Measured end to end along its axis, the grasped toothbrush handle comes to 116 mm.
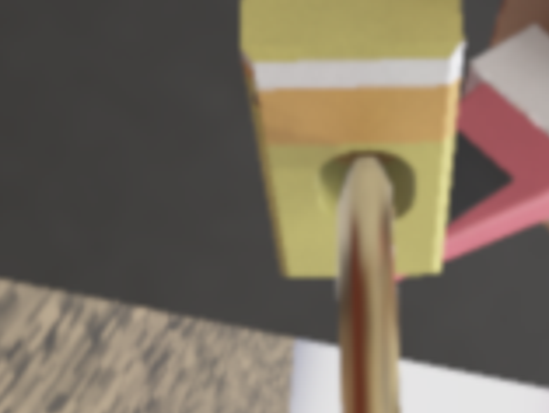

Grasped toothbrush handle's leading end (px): [363, 171]
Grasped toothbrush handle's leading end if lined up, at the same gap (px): [367, 203]
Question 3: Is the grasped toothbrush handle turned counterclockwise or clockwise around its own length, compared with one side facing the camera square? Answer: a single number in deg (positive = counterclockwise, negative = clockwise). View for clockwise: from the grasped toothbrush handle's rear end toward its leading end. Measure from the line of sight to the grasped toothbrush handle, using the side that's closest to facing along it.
-18
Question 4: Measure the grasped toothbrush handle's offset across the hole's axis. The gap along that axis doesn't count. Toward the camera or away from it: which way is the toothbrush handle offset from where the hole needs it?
Toward
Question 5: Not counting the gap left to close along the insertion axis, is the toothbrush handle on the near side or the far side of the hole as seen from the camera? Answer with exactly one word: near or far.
near
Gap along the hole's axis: 2 mm
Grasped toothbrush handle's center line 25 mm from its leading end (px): [368, 363]
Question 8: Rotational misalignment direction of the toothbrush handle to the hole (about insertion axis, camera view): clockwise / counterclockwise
clockwise
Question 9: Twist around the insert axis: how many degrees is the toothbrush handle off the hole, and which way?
18°, clockwise
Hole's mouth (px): [366, 190]
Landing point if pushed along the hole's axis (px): [362, 157]
